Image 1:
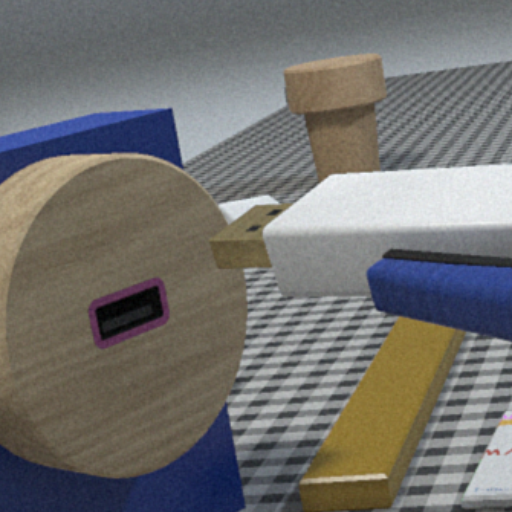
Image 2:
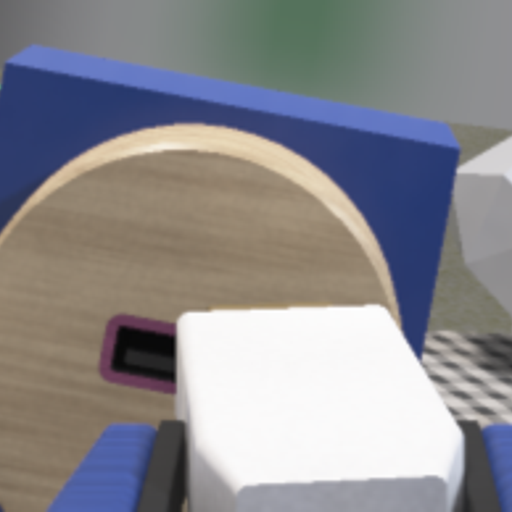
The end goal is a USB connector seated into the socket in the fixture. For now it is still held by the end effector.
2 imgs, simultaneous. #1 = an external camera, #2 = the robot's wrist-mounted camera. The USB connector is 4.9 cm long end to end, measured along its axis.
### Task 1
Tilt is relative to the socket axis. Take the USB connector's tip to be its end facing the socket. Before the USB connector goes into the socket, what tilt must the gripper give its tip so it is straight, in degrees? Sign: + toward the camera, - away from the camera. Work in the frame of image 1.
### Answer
-6°

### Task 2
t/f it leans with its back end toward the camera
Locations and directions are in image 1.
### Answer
false

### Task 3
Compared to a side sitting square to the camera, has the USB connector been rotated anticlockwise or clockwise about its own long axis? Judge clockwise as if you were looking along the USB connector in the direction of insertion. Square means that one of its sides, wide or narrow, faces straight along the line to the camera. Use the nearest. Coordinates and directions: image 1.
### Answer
anticlockwise

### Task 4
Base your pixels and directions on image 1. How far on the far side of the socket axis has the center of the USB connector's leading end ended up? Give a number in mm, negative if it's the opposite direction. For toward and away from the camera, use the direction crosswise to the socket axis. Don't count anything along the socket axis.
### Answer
6

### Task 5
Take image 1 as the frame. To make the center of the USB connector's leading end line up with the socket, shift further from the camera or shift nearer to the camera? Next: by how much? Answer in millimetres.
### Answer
nearer, 6 mm

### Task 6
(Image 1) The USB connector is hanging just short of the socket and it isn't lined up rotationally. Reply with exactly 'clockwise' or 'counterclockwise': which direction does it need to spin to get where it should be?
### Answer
clockwise

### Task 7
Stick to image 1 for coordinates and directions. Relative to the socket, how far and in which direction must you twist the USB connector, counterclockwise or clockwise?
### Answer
Twist it 11° clockwise.

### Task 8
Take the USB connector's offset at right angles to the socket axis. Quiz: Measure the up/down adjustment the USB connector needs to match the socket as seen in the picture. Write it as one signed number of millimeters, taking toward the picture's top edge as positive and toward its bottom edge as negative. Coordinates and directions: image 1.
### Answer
-12 mm
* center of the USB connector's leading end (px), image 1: (236, 236)
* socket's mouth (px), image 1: (130, 312)
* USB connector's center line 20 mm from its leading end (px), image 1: (354, 232)
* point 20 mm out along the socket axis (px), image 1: (227, 319)
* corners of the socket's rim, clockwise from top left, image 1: (94, 308), (158, 284), (164, 316), (100, 341)
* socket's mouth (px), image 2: (171, 358)
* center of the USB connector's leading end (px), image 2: (269, 326)
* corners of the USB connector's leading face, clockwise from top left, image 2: (207, 304), (332, 300), (332, 347), (207, 352)
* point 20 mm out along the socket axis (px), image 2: (154, 421)
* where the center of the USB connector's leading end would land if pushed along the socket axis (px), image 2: (273, 287)
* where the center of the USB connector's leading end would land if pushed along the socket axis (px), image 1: (163, 234)

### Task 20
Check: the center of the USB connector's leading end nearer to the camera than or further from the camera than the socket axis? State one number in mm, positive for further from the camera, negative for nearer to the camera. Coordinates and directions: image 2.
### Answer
-9

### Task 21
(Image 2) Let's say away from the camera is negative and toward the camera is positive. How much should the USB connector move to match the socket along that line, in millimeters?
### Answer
-9 mm

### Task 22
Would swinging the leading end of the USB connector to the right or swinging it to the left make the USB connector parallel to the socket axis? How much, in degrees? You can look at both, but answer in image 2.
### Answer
right, 7°

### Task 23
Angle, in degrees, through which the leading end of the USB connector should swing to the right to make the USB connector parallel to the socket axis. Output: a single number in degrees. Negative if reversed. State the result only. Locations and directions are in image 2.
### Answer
7
